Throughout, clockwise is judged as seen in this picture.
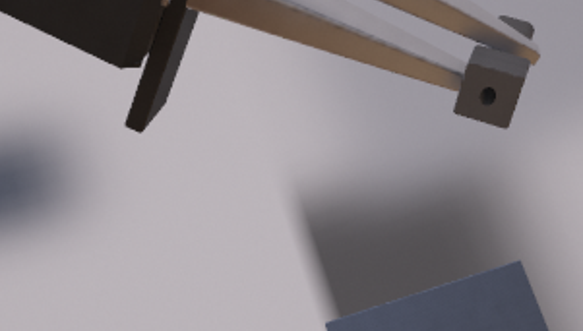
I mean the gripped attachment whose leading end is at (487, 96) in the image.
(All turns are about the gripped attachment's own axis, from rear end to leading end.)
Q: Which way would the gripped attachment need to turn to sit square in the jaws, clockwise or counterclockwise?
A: clockwise
